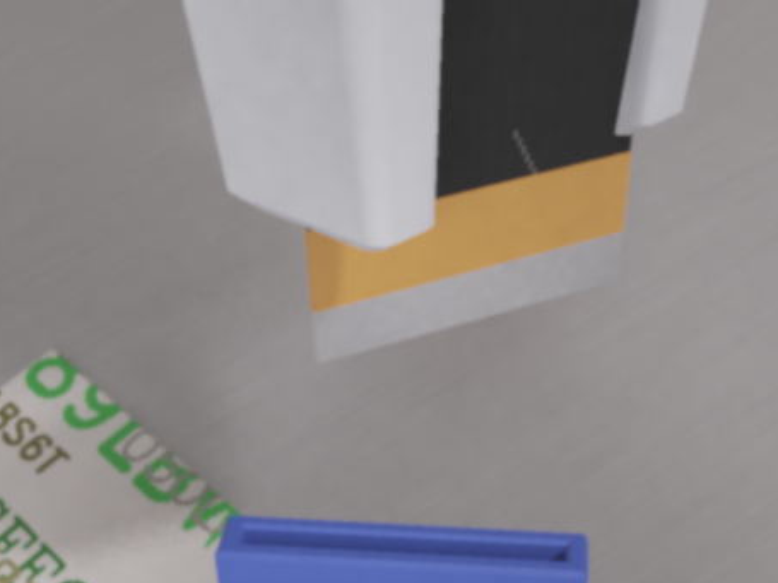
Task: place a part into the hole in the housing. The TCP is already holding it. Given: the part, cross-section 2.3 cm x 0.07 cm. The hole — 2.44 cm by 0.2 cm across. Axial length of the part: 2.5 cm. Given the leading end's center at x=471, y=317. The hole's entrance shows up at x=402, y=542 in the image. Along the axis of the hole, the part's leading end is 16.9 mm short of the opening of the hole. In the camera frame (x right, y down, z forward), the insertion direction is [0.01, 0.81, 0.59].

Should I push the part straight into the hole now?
Not yet. Swing the part's tail end 7° away from the viewer, pivoting on its leading end. Roll it 30° clockwise, as seen from its tail end. Shift the part 5 mm to the left and 4 mm toward the viewer. Then push it straight in.
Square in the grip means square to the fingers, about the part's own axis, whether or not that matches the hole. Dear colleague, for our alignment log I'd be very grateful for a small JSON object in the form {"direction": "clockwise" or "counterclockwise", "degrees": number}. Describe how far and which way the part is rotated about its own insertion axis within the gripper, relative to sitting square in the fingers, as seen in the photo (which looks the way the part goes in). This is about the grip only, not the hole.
{"direction": "clockwise", "degrees": 23}
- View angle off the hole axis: 53°
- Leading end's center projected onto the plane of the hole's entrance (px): x=467, y=514
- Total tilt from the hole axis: 7°
